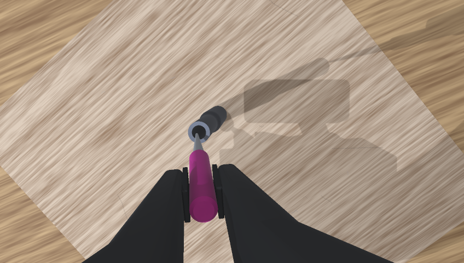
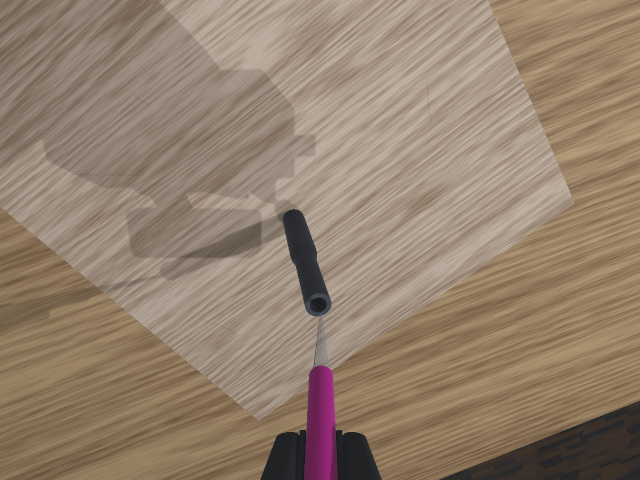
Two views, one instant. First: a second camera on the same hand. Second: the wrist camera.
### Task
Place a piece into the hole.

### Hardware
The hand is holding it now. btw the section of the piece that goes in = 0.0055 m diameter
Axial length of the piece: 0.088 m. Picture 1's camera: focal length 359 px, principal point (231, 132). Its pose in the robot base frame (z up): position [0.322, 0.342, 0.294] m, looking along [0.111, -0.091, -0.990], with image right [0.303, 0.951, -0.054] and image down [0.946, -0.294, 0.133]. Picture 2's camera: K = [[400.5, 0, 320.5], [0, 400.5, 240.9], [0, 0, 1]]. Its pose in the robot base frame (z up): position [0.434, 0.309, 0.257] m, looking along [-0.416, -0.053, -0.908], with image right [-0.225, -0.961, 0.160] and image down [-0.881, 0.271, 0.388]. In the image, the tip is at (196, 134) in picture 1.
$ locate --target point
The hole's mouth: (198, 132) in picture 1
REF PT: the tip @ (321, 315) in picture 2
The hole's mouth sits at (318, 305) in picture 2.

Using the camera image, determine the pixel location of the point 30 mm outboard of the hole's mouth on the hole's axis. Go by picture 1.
(189, 141)
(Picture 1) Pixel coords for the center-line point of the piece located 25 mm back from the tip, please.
(198, 147)
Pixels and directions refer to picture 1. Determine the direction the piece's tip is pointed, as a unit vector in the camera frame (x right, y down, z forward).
[-0.11, -0.23, 0.97]
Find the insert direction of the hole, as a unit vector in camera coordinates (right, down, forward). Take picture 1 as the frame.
[0.05, -0.13, 0.99]
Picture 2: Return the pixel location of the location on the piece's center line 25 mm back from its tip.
(321, 347)
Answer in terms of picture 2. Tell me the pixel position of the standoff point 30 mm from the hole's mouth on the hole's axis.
(330, 348)
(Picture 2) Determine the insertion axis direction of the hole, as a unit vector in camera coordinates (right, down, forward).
[-0.16, -0.39, 0.91]
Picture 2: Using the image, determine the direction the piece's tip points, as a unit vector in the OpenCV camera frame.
[0.00, -0.29, 0.96]
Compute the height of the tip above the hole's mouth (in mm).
8
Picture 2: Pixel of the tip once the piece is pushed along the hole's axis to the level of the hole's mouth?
(318, 305)
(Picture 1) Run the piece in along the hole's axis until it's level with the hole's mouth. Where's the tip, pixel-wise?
(199, 132)
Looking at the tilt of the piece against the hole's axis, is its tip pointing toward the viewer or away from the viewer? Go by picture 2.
away
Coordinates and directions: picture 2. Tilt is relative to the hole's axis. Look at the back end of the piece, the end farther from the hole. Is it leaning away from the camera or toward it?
Toward it
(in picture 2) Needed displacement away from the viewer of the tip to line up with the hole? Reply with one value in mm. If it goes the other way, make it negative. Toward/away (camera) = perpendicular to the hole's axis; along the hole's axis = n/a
0
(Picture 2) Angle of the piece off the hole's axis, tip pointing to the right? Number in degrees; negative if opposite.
7
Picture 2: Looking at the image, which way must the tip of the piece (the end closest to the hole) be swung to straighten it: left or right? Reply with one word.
left
